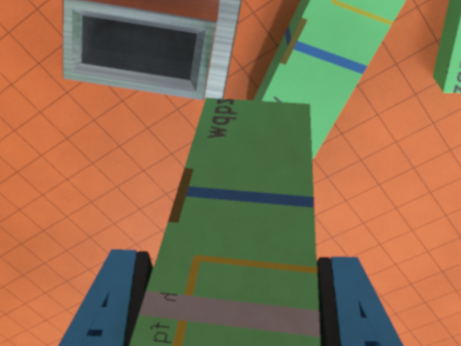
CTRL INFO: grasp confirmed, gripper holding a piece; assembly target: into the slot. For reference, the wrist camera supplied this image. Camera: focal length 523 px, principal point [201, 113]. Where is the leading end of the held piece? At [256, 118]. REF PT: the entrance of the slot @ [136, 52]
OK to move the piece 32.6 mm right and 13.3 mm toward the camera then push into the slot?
Not yet. That move goes the wrong way. Swing the piece's rear end 5° right, pivoting on its leading end. Roll it 9° clockwise, as seen from its rear end. Shift the piece 32.6 mm left and 13.3 mm toward the camera. Then push it straight in.
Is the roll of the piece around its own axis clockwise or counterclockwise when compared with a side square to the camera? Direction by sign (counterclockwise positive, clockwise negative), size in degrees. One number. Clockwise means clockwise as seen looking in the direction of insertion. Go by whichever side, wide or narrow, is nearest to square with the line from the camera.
4
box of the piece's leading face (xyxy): [206, 96, 310, 140]
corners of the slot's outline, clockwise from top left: [80, 18], [196, 36], [189, 84], [79, 66]
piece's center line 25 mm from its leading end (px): [249, 177]
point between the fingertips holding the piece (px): [232, 264]
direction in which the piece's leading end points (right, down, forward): [0.16, -0.51, 0.85]
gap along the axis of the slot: 1.4 mm
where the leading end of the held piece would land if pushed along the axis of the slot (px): [256, 116]
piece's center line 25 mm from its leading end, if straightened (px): [259, 178]
